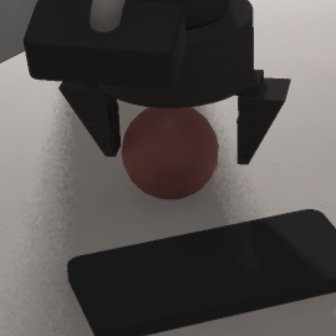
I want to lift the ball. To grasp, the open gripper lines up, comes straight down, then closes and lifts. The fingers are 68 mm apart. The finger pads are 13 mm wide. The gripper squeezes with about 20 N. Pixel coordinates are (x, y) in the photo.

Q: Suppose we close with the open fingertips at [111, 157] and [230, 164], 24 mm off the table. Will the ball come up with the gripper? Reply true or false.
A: true
